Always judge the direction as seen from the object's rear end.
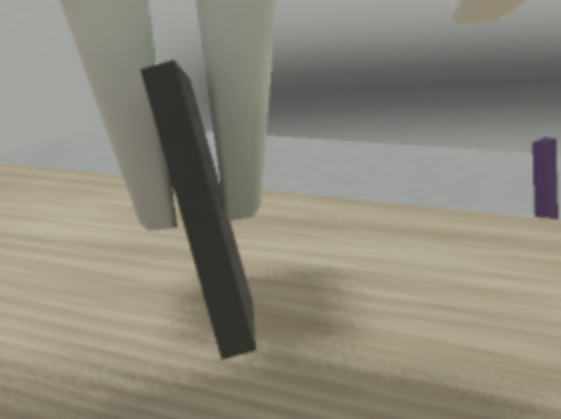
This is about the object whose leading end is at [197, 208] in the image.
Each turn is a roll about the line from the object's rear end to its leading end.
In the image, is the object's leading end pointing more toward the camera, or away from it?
toward
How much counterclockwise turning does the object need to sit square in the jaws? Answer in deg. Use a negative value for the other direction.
8
